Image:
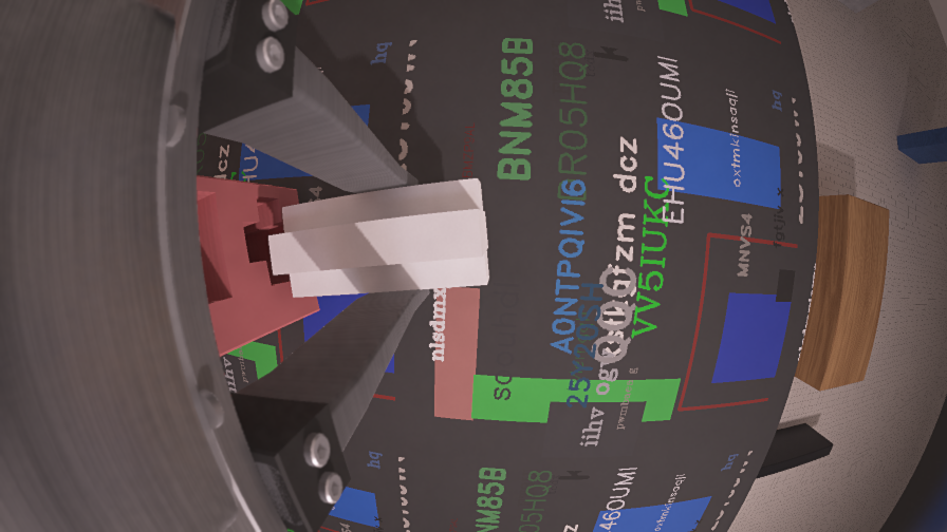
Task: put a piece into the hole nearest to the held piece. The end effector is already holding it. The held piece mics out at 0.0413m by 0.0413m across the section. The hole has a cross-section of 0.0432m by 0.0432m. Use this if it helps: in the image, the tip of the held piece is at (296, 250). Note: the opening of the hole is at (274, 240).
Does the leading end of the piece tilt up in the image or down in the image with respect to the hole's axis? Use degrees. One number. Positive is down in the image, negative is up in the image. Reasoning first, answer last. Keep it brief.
Leading end at (296, 250)
50 mm back along its center line: (393, 239)
If it were straight, that would be at (391, 228)
The difference has a component of 11.4 px down in the image
At about 2.34 px/mm, that's 11.4 / 2.34 = 4.9 mm
Its rear end leans asin(4.9 / 50) = 6° that way, so its leading end points up in the image
=> -6
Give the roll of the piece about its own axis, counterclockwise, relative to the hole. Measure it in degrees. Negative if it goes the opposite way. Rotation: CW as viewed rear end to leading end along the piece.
1
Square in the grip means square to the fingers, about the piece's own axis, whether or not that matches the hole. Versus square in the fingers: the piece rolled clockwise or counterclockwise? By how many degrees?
1° counterclockwise
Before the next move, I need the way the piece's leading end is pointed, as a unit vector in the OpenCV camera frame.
[-0.99, 0.08, 0.10]
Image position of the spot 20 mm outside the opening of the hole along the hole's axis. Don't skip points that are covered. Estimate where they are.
(306, 231)
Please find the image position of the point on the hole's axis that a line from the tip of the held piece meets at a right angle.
(294, 234)
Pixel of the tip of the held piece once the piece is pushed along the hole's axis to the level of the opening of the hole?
(276, 256)
